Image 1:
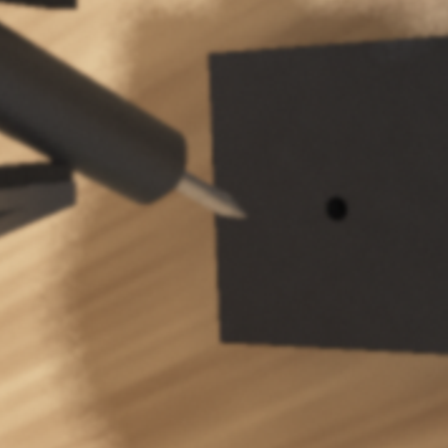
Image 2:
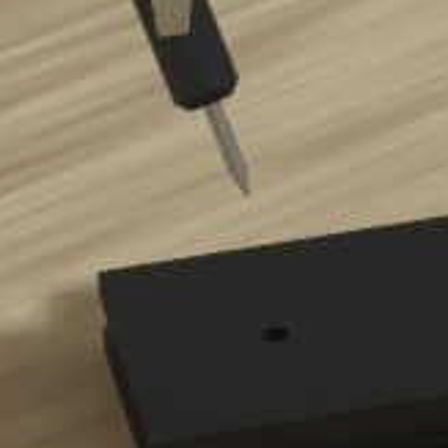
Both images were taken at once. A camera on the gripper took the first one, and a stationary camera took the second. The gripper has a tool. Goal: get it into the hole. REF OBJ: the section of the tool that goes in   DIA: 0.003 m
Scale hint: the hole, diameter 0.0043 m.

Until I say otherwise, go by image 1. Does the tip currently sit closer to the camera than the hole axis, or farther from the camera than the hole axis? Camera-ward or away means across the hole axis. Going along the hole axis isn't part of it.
farther
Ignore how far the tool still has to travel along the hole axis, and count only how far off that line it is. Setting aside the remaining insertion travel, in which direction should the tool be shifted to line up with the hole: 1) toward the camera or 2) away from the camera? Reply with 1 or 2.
1
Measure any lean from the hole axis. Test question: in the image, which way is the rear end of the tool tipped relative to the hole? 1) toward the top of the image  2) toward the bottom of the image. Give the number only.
1
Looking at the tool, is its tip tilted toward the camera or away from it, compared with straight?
toward
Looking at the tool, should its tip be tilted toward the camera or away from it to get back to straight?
away
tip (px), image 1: (245, 216)
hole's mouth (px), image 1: (336, 209)
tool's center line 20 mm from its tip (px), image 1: (147, 161)
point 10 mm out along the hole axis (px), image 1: (310, 215)
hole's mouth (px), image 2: (275, 334)
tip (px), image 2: (248, 197)
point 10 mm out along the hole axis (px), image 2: (272, 283)
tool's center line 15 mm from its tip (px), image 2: (214, 110)
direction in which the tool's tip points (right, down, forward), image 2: [0.37, 0.92, 0.07]
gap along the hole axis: 26.0 mm
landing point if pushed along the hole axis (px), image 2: (257, 332)
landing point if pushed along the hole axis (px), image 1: (322, 200)
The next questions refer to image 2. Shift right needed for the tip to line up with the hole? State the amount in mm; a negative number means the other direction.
+2.9
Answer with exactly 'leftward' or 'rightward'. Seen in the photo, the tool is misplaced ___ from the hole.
leftward
